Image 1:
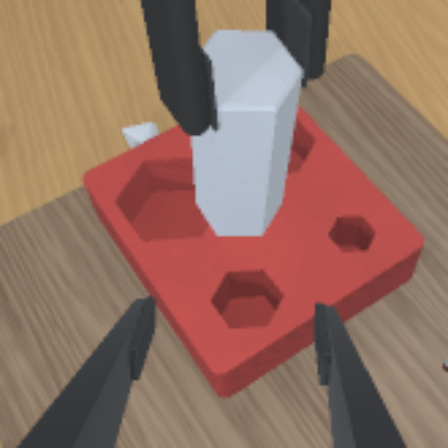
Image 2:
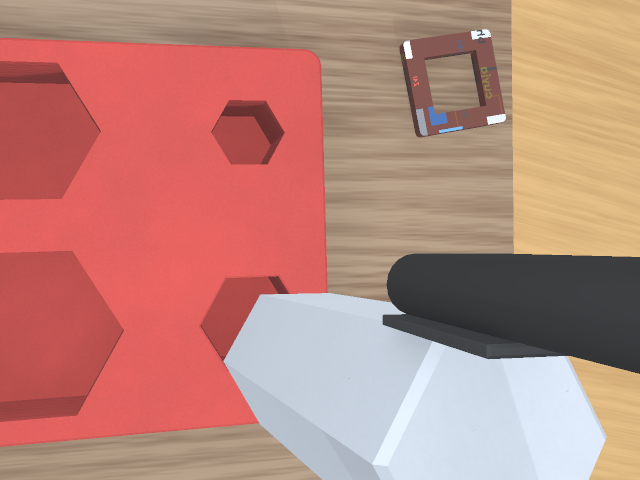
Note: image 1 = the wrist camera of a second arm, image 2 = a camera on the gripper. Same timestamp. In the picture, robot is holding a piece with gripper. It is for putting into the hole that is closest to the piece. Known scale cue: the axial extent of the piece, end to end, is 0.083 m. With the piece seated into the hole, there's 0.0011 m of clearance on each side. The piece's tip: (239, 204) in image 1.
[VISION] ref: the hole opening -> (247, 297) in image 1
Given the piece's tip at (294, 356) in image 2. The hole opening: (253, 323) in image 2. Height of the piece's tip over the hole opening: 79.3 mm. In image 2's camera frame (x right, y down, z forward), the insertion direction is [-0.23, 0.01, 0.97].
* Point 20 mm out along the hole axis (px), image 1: (245, 278)
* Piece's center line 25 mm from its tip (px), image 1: (240, 171)
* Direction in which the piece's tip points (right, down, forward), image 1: [-0.07, 0.41, 0.91]
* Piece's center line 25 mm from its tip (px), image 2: (332, 374)
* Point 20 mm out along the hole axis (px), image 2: (262, 330)
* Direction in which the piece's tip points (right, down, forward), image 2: [-0.35, 0.02, 0.94]
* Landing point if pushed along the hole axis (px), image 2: (250, 320)
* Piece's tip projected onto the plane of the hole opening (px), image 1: (247, 294)
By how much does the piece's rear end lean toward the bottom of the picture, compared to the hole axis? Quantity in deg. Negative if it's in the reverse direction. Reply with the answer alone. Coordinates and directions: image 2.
-1
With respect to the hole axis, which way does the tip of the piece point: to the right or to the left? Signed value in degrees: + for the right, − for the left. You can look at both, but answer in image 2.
-7
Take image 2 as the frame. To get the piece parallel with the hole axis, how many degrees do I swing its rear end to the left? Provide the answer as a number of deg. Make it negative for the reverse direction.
7
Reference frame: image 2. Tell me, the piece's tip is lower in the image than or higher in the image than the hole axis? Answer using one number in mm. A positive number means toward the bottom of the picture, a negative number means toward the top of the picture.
-1.1
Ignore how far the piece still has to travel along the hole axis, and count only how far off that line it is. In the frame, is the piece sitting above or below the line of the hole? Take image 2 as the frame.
Above
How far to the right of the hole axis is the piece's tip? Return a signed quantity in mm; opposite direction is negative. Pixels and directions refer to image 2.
-1.3
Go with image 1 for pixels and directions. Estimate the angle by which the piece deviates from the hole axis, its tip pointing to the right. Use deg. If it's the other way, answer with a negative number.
-4
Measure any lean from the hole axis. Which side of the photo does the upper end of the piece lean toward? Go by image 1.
The right.
